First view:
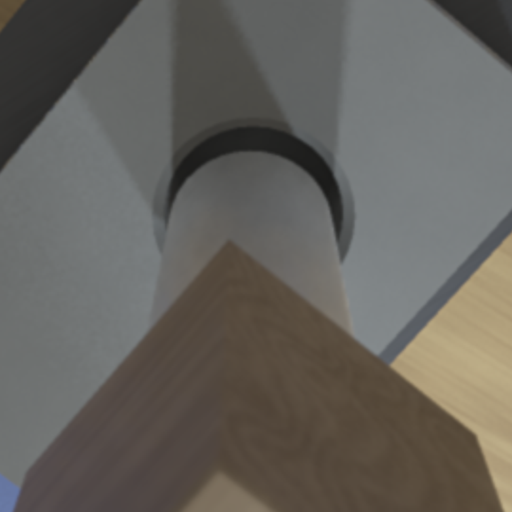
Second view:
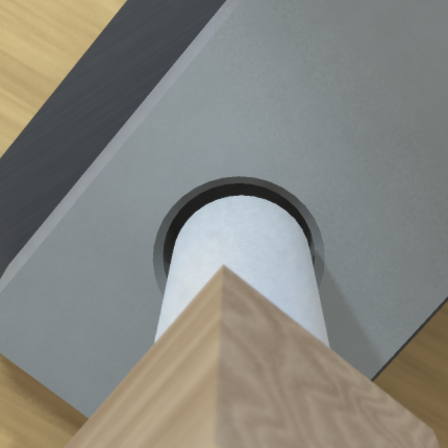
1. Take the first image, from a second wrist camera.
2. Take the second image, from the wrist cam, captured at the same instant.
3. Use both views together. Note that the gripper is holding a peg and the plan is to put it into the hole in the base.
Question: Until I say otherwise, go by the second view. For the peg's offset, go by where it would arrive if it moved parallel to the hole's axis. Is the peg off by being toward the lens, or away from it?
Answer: Toward the lens, 0.9 mm.
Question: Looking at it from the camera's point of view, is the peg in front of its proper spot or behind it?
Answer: front
